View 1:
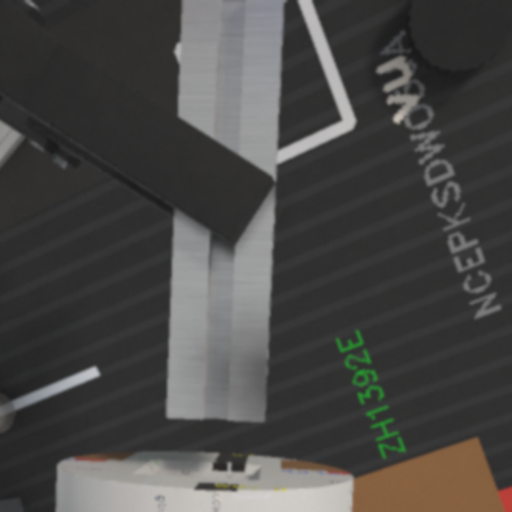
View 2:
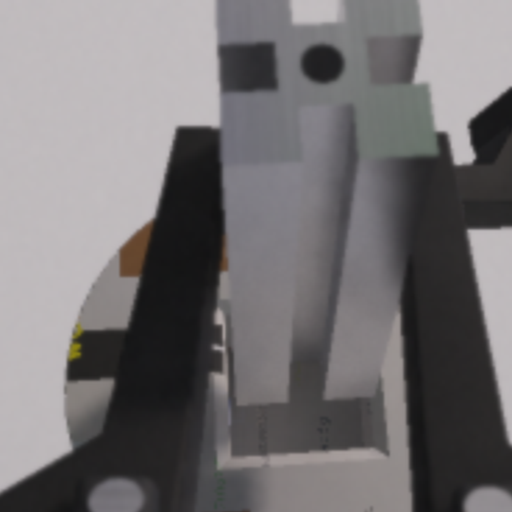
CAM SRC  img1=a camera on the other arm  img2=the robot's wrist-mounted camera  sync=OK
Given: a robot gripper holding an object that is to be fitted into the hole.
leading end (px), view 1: (218, 417)
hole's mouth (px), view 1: (201, 469)
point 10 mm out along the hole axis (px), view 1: (203, 423)
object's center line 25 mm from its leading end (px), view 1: (223, 301)
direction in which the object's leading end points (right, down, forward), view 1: [-0.04, 1.00, 0.06]
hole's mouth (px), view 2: (297, 376)
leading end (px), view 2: (300, 332)
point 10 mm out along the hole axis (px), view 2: (299, 358)
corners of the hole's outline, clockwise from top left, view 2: (224, 311), (362, 303), (375, 445), (229, 454)
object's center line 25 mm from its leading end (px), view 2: (305, 276)
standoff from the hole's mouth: 11.6 mm
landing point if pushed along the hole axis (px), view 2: (299, 355)
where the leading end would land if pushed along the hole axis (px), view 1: (216, 470)

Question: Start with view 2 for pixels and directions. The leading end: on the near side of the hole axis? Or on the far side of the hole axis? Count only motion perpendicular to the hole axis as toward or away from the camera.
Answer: far side

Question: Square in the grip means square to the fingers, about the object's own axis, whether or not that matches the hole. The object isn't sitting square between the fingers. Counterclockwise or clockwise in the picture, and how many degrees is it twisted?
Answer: Counterclockwise, 5°

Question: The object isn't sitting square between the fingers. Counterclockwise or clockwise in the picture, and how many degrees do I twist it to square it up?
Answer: Clockwise, 5°
